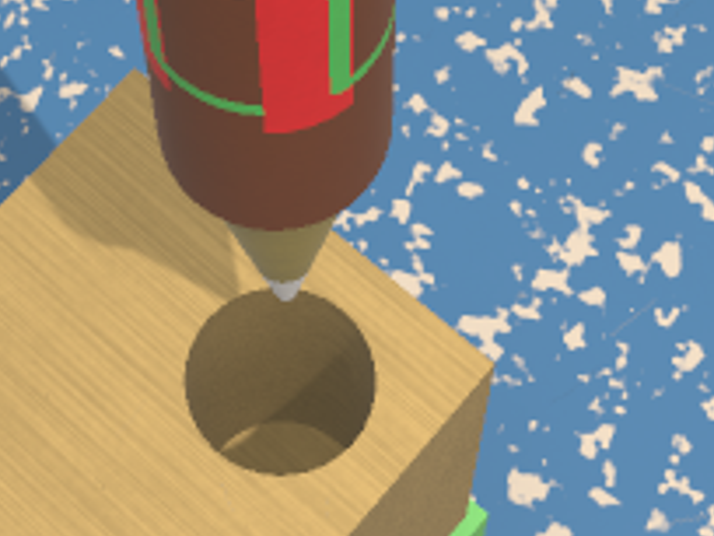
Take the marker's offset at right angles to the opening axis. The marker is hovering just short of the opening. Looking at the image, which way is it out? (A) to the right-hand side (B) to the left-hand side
A
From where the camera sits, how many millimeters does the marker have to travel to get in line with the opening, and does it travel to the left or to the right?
0.7 mm, to the left
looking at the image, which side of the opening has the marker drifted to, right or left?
right
